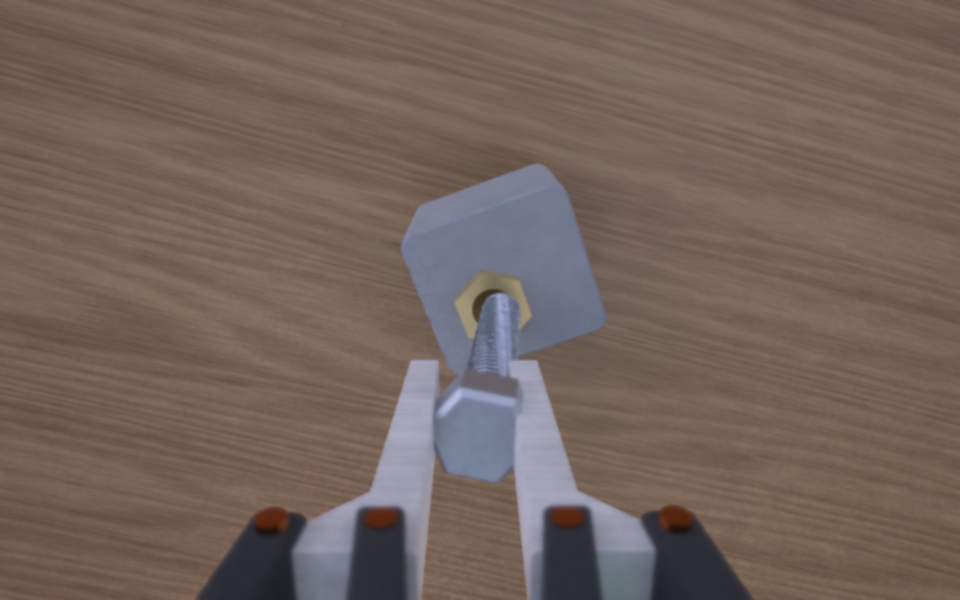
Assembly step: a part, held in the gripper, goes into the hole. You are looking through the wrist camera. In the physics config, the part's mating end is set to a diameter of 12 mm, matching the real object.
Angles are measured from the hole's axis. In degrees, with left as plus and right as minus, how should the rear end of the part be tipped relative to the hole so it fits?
-5°

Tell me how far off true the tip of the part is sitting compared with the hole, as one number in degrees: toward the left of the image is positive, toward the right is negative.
-5°

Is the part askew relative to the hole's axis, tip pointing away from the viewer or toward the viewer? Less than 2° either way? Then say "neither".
neither

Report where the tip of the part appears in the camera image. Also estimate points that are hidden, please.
(501,311)

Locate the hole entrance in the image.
(493,309)

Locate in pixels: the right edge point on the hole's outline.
(514,307)

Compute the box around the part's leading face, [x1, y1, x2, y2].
[482, 292, 520, 329]

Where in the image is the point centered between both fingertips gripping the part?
(473,385)

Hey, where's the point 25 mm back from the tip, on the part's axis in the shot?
(496,341)

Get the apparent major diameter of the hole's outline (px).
43

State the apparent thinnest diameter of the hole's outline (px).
41

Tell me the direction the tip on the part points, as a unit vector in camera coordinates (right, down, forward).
[0.08, -0.30, 0.95]

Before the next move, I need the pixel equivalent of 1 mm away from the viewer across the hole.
3.2

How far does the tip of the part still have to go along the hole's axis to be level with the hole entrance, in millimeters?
2 mm

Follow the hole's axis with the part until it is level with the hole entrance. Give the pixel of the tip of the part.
(501,309)

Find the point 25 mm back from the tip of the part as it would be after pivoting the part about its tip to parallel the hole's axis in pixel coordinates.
(504,341)
